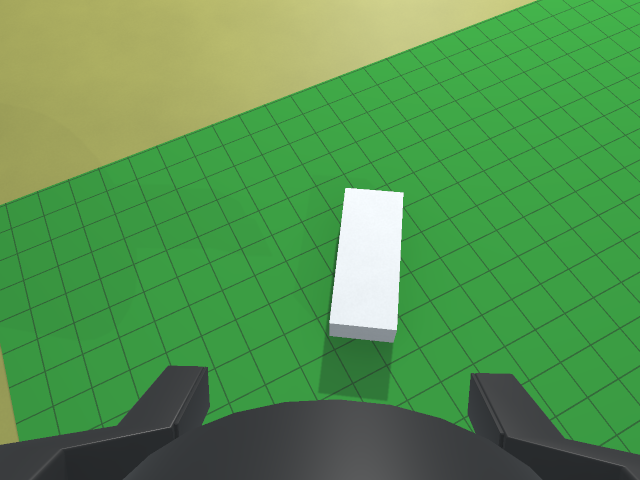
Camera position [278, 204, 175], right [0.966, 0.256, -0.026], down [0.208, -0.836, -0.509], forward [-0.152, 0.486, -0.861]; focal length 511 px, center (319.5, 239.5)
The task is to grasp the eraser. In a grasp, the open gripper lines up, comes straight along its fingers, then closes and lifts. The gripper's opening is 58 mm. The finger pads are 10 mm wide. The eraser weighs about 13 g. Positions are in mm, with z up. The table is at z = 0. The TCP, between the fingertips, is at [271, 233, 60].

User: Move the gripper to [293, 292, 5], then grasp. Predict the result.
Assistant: A finger hits the eraser on the way in.

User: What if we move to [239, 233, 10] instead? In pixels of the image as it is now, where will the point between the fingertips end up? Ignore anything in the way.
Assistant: [237, 404]

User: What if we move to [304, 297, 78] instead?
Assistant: [532, 148]

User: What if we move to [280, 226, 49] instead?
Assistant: [369, 440]
